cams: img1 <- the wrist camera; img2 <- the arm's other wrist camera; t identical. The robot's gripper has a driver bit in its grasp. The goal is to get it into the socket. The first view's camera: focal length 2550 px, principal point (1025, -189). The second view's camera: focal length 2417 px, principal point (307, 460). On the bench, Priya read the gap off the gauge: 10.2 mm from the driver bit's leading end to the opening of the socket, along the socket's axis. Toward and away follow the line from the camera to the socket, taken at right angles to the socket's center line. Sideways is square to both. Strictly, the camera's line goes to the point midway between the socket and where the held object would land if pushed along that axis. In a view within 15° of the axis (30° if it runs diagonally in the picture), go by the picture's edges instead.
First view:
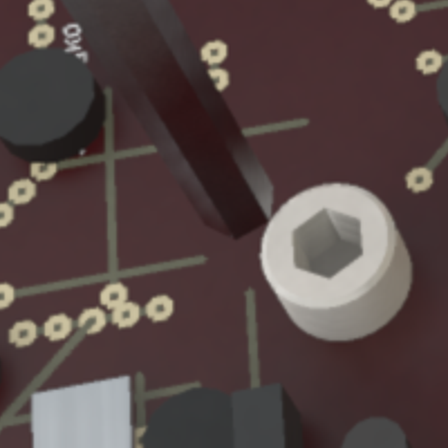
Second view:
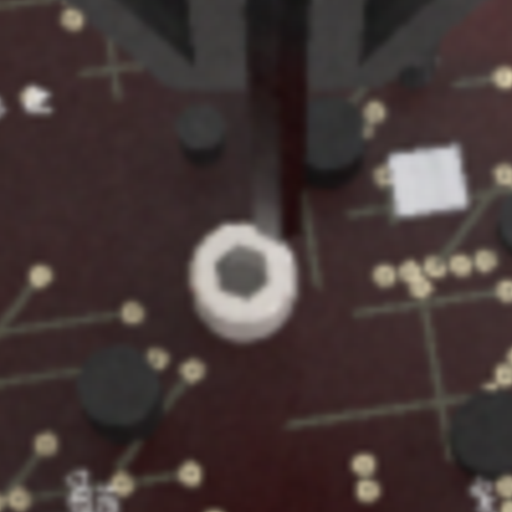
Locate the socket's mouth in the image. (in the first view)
(327, 242)

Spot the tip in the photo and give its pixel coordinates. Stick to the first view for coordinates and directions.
(240, 207)

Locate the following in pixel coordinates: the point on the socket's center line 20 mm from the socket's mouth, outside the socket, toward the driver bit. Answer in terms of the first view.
(258, 114)

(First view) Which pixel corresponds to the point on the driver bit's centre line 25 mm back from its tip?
(131, 25)

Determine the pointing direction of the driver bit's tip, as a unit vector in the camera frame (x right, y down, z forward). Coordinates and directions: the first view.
[-0.03, 0.52, 0.85]

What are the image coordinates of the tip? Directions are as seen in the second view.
(279, 218)

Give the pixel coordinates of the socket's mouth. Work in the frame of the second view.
(242, 272)

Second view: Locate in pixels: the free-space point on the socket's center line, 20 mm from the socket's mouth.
(237, 202)

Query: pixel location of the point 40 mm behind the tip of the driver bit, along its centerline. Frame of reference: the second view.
(277, 39)

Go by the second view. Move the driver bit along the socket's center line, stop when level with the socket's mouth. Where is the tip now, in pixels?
(279, 253)

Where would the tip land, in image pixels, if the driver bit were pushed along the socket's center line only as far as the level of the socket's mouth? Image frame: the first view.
(276, 268)

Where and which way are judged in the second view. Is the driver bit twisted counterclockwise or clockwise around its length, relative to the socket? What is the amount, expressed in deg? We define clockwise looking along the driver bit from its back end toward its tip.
Clockwise, 8°

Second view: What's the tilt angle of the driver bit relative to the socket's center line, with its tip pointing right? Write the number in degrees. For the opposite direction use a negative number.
0

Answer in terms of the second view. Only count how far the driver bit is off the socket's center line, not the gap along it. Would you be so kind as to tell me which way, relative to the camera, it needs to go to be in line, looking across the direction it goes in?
Toward the camera
